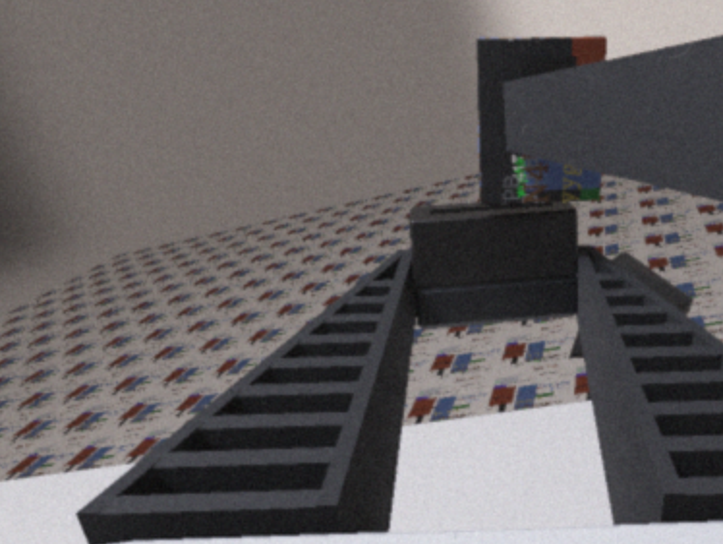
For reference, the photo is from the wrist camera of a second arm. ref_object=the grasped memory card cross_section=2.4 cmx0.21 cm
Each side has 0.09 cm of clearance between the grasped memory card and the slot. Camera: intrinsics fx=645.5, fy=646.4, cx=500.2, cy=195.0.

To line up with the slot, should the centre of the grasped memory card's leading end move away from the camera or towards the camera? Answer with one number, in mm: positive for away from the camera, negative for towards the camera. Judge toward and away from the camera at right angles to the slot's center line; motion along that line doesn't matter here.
5.6
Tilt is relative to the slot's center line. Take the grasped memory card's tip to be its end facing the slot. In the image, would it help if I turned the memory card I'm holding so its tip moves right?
Yes
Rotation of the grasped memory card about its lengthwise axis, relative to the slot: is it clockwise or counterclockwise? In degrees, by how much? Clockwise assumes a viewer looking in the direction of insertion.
1° clockwise
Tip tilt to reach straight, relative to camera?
6° toward the camera.
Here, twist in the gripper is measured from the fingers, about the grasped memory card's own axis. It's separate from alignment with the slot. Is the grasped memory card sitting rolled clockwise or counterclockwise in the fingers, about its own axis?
counterclockwise
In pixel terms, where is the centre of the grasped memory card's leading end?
(539, 201)
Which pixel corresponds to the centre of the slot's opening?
(491, 207)
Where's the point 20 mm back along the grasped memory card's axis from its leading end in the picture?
(541, 102)
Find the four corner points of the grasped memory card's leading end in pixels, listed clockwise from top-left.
(479, 202), (597, 197), (599, 200), (480, 205)
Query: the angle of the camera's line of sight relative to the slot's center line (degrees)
76
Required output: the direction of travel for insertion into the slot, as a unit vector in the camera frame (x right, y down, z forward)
[0.04, 0.97, 0.23]
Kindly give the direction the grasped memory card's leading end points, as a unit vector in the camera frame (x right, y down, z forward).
[0.01, 0.94, 0.33]
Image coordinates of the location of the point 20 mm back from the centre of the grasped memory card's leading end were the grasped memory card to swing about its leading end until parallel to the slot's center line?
(537, 100)
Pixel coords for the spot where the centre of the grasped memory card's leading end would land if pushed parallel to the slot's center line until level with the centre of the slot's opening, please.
(540, 212)
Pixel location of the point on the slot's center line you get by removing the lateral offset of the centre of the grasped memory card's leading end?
(491, 196)
